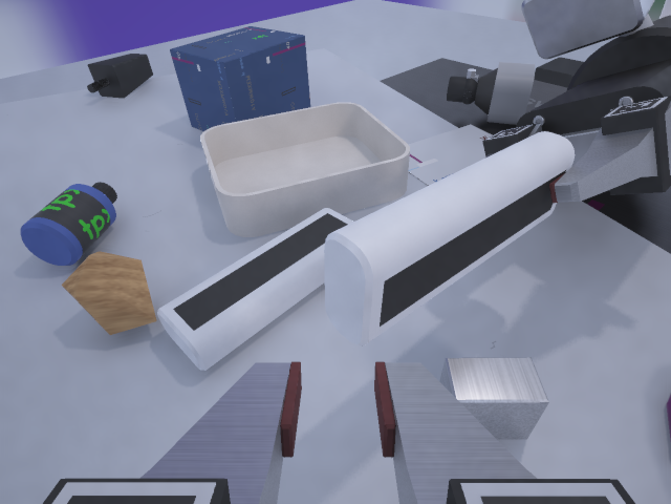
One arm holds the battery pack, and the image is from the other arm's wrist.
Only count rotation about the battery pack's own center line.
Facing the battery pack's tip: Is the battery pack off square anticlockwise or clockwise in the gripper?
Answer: clockwise

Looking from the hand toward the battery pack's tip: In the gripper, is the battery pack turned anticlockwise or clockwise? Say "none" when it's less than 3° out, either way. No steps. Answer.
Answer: anticlockwise

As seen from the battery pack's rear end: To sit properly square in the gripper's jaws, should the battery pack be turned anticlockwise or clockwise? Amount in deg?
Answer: 28° clockwise
